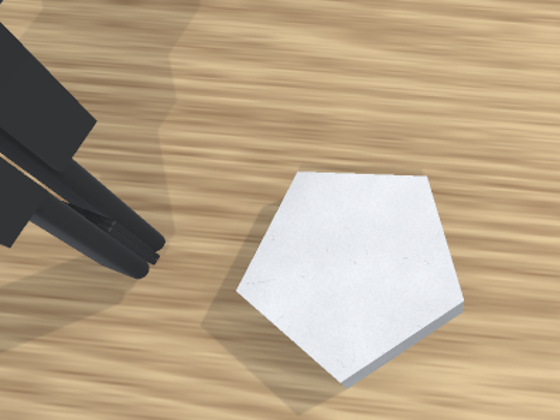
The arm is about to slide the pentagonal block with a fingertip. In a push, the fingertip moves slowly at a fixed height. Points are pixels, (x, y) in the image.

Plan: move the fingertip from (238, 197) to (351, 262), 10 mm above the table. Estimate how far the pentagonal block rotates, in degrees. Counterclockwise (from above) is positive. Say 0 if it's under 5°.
0
